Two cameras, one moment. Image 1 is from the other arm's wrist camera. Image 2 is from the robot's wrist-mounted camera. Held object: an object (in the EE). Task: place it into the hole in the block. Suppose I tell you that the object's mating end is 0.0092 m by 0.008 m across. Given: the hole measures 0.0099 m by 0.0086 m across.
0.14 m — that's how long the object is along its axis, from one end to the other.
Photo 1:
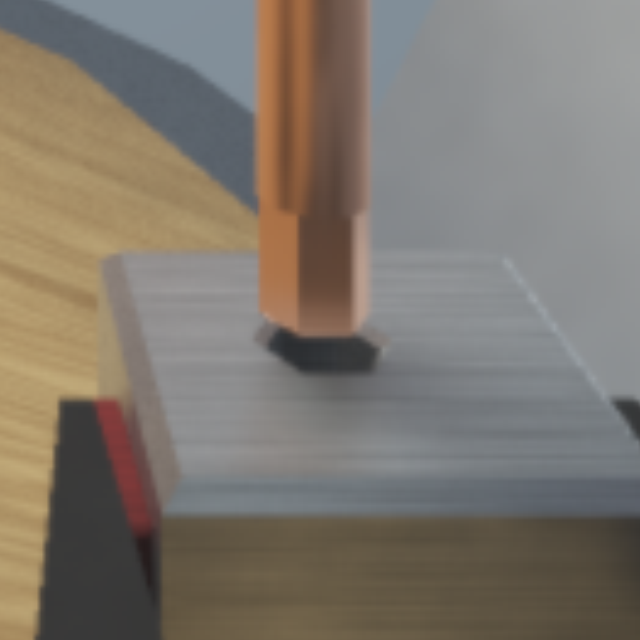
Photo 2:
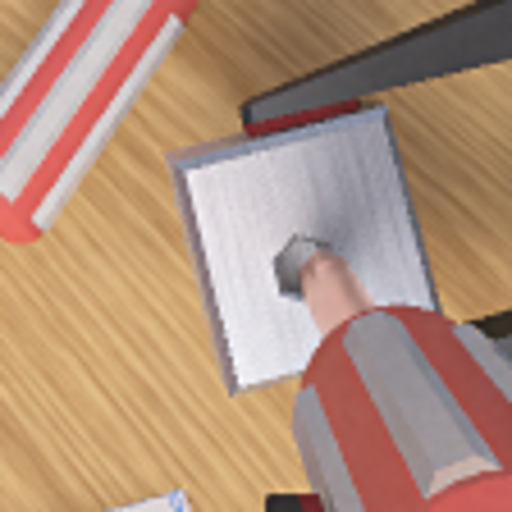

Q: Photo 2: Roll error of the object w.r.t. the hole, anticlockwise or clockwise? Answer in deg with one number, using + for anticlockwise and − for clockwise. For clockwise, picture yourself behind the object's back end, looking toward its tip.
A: 0
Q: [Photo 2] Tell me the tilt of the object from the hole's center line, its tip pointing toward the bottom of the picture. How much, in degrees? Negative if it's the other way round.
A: -1
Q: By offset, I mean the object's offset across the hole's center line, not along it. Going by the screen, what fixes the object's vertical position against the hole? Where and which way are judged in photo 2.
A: Bring it higher
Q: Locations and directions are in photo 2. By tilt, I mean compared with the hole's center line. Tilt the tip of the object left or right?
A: Left
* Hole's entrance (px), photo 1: [322, 339]
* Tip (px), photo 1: [314, 318]
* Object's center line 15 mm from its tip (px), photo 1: [313, 136]
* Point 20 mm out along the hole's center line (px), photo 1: [325, 108]
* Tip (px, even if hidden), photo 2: [324, 277]
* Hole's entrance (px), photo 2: [305, 269]
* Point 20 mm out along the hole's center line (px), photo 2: [329, 294]
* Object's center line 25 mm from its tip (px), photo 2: [344, 313]
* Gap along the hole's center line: 3.1 mm
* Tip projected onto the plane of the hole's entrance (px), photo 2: [320, 274]
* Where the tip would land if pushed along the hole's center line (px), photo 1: [313, 354]
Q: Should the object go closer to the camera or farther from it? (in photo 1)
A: Farther
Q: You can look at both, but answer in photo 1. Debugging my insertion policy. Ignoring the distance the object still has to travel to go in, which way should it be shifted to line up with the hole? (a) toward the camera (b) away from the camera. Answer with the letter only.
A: b
